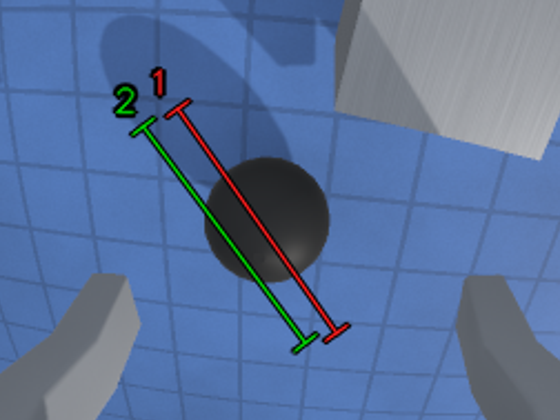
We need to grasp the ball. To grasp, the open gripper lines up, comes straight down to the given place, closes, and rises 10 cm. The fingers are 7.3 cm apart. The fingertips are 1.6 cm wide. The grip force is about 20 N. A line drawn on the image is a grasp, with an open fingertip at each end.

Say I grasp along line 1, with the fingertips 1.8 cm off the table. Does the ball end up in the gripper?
Yes
